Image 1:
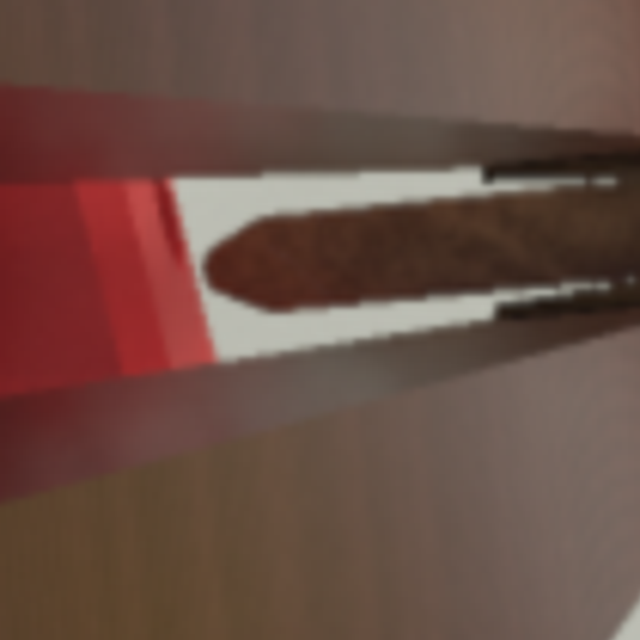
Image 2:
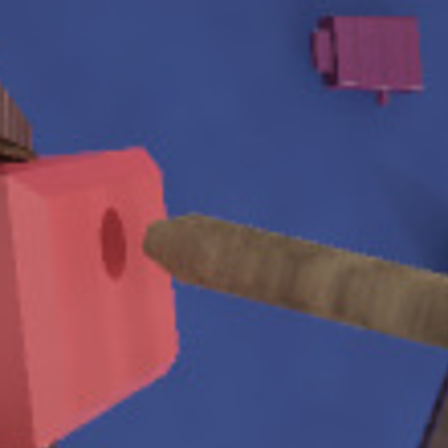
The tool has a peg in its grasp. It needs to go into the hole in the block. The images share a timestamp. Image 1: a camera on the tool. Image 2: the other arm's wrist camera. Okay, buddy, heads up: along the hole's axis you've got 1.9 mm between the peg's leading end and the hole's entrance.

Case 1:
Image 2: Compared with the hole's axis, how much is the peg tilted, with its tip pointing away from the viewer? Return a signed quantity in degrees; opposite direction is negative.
-9
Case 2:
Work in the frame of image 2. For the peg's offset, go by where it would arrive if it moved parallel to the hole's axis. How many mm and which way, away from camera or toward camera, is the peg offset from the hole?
3.9 mm away from the camera.
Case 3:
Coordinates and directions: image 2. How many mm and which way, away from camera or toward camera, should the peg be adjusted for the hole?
3.9 mm toward the camera.
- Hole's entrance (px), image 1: (168, 219)
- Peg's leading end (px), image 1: (213, 270)
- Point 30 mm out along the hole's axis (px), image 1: (615, 113)
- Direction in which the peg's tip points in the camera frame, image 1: [-0.98, 0.09, 0.18]
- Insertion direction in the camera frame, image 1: [-0.96, 0.24, -0.14]
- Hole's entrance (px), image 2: (113, 244)
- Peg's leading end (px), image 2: (146, 237)
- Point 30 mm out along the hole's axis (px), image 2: (443, 221)
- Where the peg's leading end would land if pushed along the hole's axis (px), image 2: (127, 238)
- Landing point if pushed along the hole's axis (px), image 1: (183, 277)
